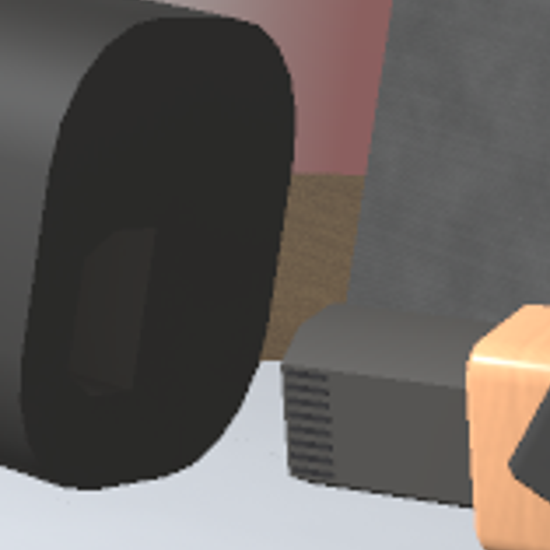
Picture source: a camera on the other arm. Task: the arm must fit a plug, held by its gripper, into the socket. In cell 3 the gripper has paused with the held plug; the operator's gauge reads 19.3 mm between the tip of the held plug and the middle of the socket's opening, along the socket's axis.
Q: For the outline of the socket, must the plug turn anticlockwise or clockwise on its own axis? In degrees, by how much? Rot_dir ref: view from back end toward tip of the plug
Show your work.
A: Across its tip, its midline runs from (303, 320) to (315, 479)
Matched to the socket, that would run from (313, 315) to (305, 484)
So it's rolled about 14° anticlockwise
Answer: Clockwise, 14°

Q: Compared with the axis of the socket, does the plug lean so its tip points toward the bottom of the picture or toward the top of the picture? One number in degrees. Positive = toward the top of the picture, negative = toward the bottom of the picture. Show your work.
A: Tip at (309, 400)
10 mm back along its center line: (429, 417)
If it were straight, that would be at (422, 434)
The difference has a component of 18.3 px toward the top of the picture
At about 13.75 px/mm, that's 18.3 / 13.75 = 1.3 mm
Its back end leans asin(1.3 / 10) = 7° that way, so its tip points toward the bottom of the picture
Answer: -7

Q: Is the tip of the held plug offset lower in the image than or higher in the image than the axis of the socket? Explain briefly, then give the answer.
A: Tip at (309, 400), socket at (110, 313)
Gap along the axis ≈ 19.3 mm
Pushed straight in, it lands at (106, 339)
Its miss has a component of 26.7 px toward the bottom of the picture
Scale that way ≈ 12.8 px/mm
Offset = 26.7 / 12.8 = 2.1 mm
Answer: Lower
